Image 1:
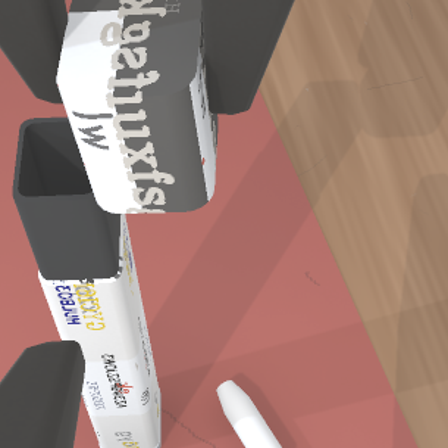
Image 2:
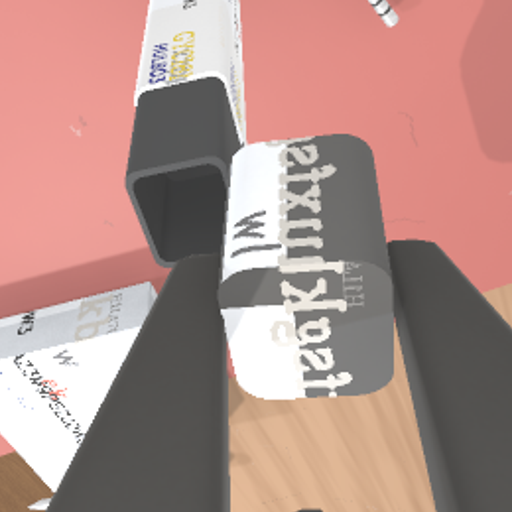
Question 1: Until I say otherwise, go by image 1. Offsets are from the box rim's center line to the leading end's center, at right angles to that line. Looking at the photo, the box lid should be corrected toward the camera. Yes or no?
No
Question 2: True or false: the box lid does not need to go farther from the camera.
False
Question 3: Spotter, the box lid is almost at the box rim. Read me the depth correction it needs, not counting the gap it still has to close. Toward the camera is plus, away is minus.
-4.9 mm
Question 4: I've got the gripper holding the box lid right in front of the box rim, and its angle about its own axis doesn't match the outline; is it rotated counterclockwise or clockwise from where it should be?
It's rotated 4° clockwise from where it should be.
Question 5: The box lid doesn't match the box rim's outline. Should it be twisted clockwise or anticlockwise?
anticlockwise
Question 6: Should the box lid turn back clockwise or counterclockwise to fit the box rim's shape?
counterclockwise
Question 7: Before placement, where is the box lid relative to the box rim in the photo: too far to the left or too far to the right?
It's too far to the right.
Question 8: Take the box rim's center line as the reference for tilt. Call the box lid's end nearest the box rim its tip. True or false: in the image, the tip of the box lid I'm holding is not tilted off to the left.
True
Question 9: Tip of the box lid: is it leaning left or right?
Right.
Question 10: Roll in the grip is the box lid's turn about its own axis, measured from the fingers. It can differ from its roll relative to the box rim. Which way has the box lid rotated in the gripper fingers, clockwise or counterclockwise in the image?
Counterclockwise
